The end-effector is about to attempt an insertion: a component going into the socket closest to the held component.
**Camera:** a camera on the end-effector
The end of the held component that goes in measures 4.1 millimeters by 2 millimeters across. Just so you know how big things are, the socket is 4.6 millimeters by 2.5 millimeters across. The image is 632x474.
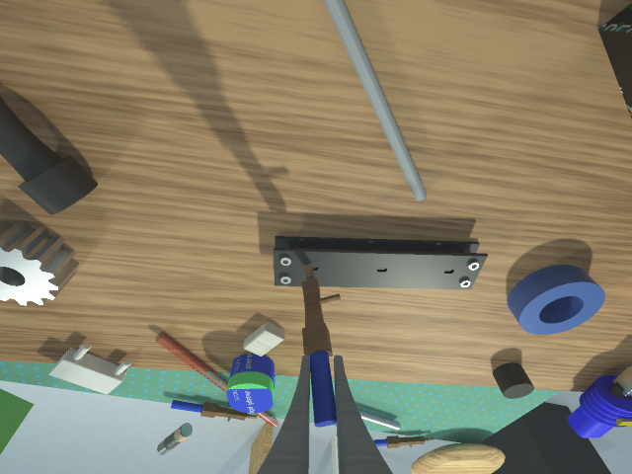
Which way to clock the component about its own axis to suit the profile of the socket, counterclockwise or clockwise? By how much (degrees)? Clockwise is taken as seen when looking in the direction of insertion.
Hard to tell from this view: somewhere between 41 degrees clockwise and 5 degrees clockwise. I'd look again from closer, or from another side.
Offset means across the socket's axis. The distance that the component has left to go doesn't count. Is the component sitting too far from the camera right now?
No
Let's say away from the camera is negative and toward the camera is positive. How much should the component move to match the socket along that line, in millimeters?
-1.6 mm
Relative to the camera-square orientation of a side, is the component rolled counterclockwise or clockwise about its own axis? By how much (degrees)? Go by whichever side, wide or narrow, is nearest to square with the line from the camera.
Can't tell exactly from this view: probably between 5 degrees counterclockwise and 42 degrees counterclockwise. A closer look or another angle would help.
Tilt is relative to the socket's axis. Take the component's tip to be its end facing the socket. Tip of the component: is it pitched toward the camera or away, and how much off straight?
Toward, 6°
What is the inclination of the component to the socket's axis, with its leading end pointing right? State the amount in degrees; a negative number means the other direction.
-4
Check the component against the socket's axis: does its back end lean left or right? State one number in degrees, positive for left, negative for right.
-4
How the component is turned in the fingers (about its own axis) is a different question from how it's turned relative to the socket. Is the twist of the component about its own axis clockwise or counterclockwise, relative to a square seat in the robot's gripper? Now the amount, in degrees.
Can't tell exactly from this view: probably between 3 degrees counterclockwise and 39 degrees counterclockwise. A closer look or another angle would help.
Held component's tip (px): (308, 268)
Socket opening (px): (313, 268)
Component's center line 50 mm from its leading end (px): (320, 376)
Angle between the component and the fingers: 10 degrees
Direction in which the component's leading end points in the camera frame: [-0.10, -0.67, 0.74]
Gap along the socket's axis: 1.5 mm
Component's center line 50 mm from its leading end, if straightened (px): (311, 369)
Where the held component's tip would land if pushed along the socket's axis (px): (308, 266)
